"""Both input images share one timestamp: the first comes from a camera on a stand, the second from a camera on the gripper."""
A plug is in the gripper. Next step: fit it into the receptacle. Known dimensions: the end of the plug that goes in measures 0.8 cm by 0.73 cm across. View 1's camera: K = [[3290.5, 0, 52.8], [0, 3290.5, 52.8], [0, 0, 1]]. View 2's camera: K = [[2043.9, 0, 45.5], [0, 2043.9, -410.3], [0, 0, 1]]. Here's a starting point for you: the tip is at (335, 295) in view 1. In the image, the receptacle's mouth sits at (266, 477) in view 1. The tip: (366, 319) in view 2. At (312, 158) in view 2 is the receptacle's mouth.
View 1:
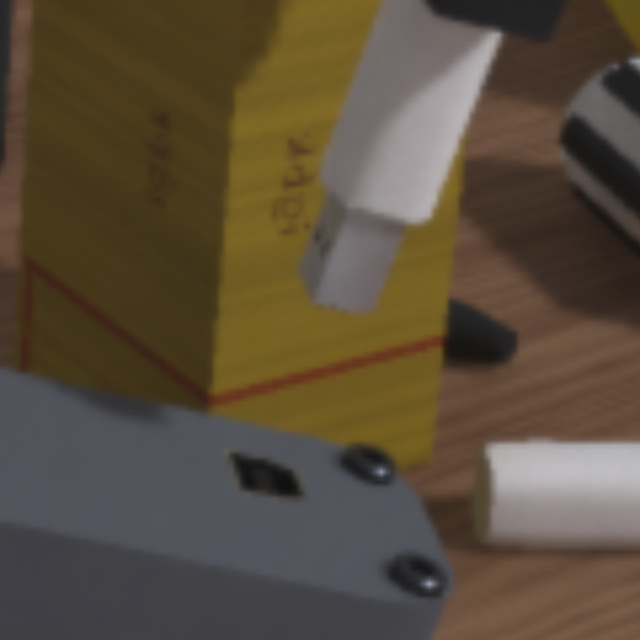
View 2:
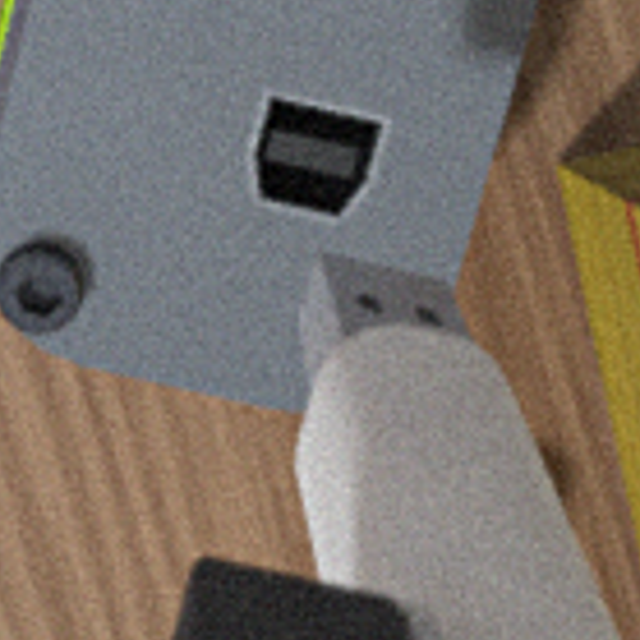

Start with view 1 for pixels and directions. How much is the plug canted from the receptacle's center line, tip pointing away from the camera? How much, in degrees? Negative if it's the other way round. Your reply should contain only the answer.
0

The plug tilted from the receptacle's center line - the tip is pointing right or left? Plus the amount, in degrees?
0 deg

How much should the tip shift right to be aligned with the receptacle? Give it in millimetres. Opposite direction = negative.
0

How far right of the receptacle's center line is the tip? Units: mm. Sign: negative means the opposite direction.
0

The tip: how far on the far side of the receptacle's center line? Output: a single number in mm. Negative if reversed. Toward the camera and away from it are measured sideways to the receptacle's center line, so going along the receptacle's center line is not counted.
0

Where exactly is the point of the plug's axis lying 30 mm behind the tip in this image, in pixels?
(429, 48)

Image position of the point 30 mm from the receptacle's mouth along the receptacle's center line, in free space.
(357, 241)

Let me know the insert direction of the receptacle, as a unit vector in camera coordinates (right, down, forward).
[-0.30, 0.89, 0.34]

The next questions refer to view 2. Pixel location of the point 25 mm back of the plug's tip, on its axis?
(449, 577)

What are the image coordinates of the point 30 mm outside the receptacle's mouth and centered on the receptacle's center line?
(383, 378)

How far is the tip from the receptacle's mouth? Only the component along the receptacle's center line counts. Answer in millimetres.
23 mm

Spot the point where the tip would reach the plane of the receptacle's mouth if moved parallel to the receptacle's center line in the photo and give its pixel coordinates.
(313, 157)

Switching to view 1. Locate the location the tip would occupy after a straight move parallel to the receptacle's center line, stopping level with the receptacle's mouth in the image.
(266, 477)
